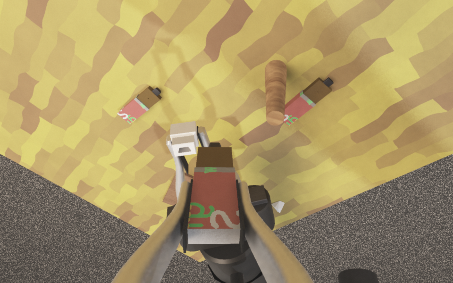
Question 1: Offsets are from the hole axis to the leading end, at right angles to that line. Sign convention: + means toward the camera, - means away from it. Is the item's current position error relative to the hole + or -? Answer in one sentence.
The error is +.
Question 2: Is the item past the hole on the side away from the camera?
No
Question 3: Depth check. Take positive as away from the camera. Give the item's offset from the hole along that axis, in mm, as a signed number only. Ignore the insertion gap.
-12.3
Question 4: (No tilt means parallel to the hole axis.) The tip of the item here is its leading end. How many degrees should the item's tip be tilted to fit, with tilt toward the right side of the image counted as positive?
-4°
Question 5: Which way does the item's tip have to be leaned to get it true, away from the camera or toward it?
Toward
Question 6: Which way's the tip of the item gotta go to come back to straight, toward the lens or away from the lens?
Toward
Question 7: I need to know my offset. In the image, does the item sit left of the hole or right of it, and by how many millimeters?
Right of it, 19.8 mm
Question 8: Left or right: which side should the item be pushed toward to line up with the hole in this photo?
left
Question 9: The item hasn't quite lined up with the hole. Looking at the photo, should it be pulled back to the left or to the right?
It should be pulled back to the left.
